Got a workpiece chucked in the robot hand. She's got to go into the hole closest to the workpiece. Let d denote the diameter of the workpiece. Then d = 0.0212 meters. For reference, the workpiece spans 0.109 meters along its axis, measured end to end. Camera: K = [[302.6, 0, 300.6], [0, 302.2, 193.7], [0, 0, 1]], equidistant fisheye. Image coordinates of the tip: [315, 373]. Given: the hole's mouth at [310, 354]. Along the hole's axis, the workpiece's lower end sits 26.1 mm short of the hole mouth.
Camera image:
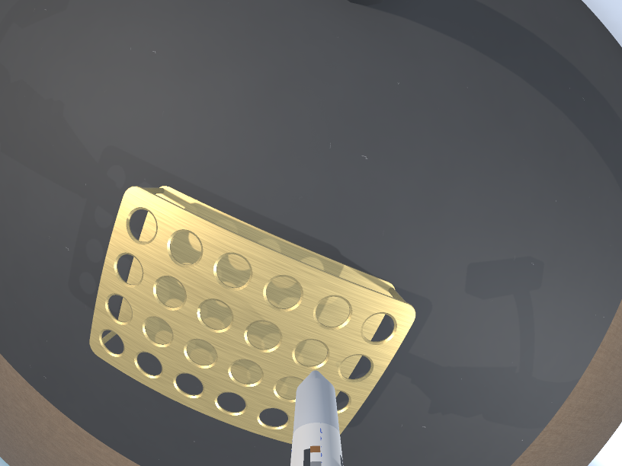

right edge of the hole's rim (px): [327, 353]
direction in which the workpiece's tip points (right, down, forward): [0.03, -0.03, 1.00]
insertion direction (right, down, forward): [0.00, -0.02, 1.00]
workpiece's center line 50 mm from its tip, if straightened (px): [320, 430]
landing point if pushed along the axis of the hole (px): [313, 352]

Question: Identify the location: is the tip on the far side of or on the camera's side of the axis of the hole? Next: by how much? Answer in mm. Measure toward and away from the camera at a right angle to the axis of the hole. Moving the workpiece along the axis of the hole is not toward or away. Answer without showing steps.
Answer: camera's side, 1.6 mm

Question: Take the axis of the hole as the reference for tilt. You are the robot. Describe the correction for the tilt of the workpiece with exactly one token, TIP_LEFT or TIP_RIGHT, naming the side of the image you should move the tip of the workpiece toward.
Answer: TIP_LEFT

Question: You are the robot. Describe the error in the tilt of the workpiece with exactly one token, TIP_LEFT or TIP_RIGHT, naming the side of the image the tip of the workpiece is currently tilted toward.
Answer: TIP_RIGHT

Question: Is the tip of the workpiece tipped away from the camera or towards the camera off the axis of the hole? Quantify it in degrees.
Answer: 0°
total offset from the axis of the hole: 2.5 mm
